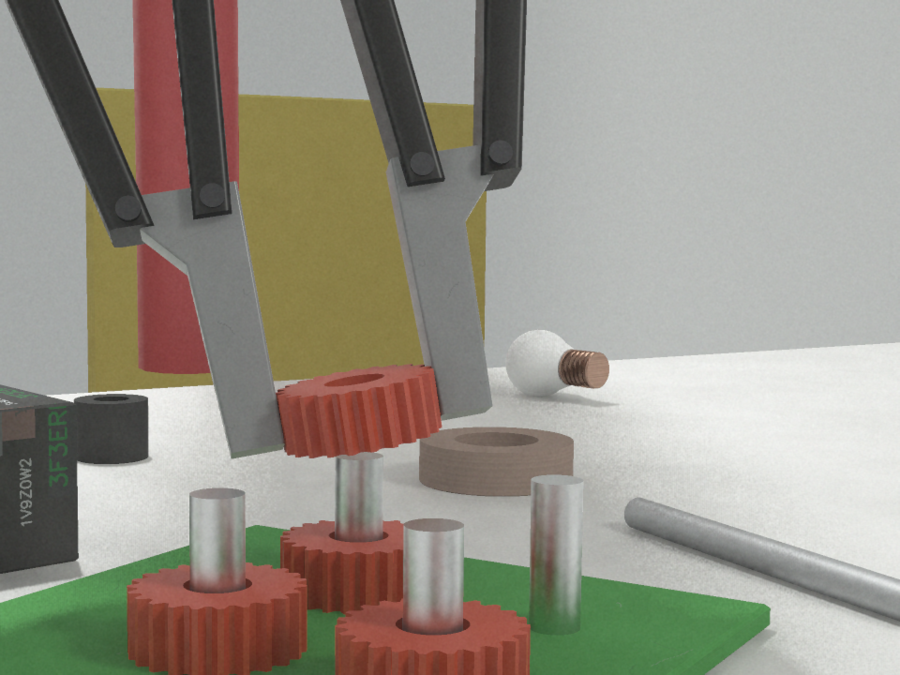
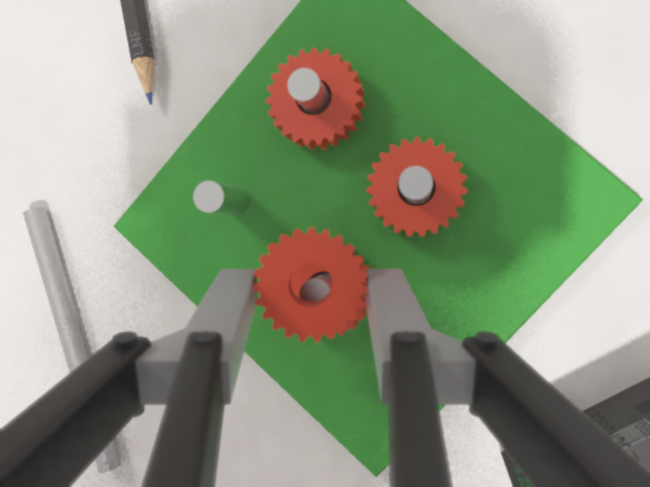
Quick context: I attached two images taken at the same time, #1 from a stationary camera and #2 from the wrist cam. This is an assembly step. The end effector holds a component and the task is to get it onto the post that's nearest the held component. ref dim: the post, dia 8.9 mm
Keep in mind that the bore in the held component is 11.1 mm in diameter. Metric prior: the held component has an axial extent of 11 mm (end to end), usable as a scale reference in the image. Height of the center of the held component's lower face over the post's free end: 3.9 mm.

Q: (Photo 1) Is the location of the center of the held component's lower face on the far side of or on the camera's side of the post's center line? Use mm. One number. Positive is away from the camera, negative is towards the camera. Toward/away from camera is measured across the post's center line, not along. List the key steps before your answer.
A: Leading end at [363, 438], post at [359, 455]
Gap along the axis ≈ 3.9 mm
Pushed straight on, it lands at [363, 459]
Its miss has a component of 3.9 px towards the camera
Scale that way ≈ 0.99 px/mm
Offset = 3.9 / 0.99 = 3.9 mm
So: -3.9
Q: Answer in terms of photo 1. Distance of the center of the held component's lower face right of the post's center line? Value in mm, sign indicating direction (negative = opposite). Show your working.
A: Leading end at [363, 438], post at [359, 455]
Gap along the axis ≈ 3.9 mm
Pushed straight on, it lands at [363, 459]
Its miss has a component of 4.3 px right
Scale that way ≈ 5.48 px/mm
Offset = 4.3 / 5.48 = 0.8 mm
So: 0.8
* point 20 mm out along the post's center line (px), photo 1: [359, 347]
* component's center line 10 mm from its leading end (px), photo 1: [355, 384]
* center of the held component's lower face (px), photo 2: [311, 281]
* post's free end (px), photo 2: [314, 295]
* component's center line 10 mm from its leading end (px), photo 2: [310, 284]
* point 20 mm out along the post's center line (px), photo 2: [300, 303]
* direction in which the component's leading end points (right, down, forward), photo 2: [0.00, -0.02, 1.00]
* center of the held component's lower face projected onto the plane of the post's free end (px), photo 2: [314, 280]
